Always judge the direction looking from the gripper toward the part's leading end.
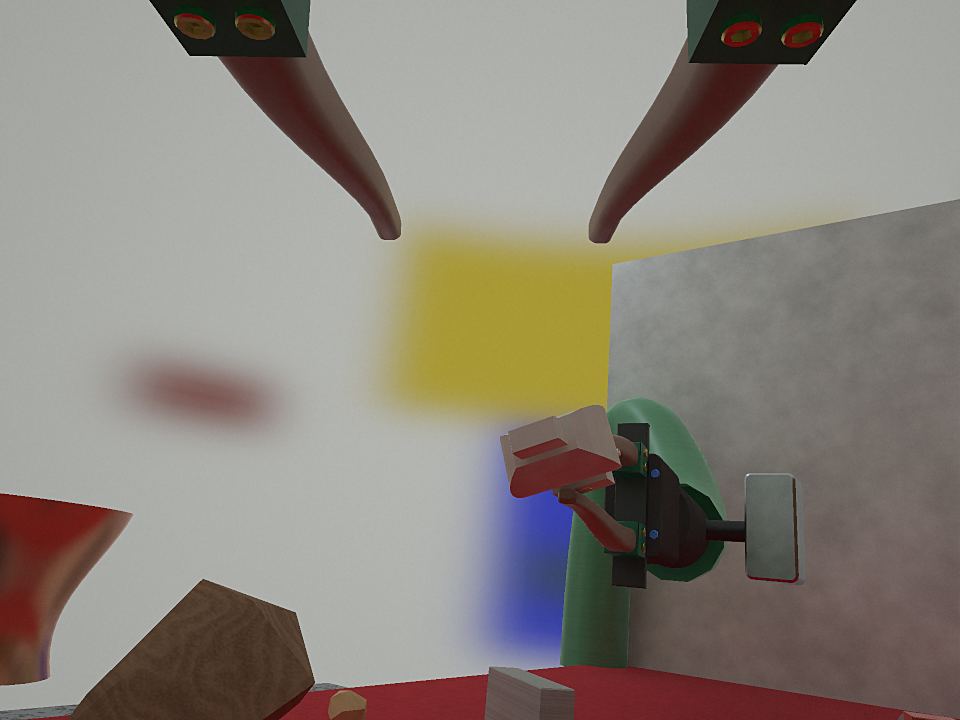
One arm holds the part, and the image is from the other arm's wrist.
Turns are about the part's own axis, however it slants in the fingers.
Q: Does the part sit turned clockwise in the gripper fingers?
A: yes
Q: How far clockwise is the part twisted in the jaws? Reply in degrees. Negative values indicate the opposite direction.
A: 18
